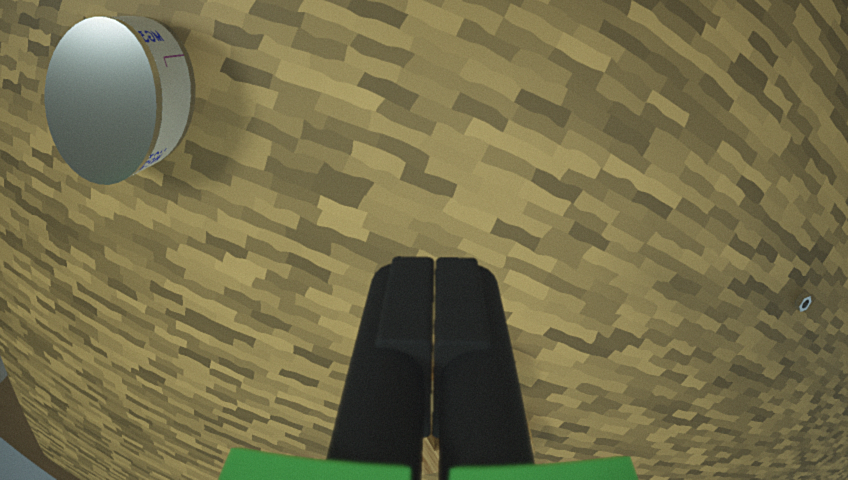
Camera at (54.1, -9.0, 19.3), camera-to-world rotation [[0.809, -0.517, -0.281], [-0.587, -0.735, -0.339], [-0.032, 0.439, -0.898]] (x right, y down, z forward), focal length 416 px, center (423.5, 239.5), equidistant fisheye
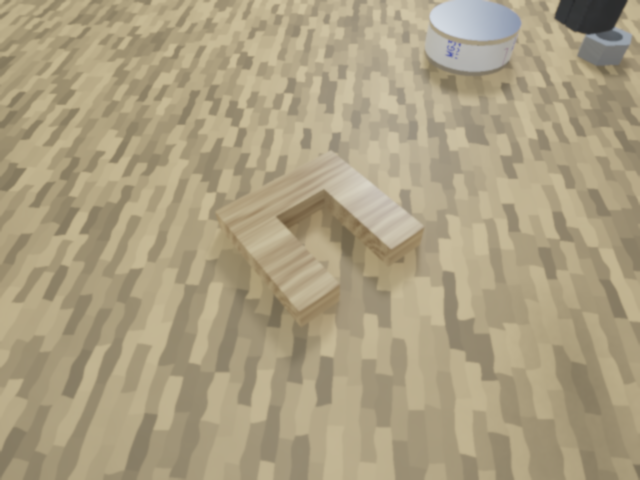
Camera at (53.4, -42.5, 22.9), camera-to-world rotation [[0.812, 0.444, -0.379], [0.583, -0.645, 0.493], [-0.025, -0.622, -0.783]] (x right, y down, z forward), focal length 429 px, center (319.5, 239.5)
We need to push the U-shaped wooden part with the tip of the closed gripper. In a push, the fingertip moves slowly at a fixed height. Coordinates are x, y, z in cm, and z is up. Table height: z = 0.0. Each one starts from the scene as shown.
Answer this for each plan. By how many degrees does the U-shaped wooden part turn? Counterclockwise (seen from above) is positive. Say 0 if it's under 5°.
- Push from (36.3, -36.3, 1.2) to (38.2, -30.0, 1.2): -15
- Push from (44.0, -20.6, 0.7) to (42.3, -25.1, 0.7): 0
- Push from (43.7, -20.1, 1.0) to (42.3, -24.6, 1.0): 0
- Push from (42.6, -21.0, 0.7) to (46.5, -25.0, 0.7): -19
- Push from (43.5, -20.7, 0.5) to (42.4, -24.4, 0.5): 0
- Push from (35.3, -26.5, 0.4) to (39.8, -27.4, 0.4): 0
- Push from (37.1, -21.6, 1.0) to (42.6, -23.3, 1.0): -36
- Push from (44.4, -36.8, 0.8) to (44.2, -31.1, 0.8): 19
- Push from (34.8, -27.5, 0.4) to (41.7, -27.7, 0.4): 0
